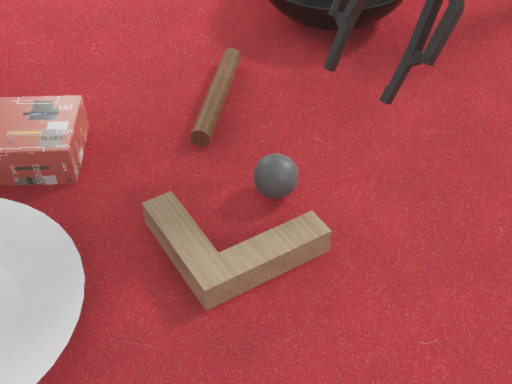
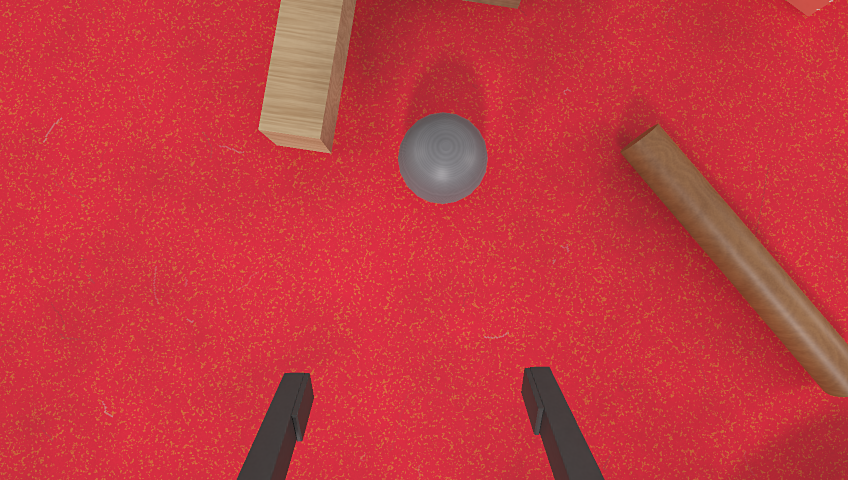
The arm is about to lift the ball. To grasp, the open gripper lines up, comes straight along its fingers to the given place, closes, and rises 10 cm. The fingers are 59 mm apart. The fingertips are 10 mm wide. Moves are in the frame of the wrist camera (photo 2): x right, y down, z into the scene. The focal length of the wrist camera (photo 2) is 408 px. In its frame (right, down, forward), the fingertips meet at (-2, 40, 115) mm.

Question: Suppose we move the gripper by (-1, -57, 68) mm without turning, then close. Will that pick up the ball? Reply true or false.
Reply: false
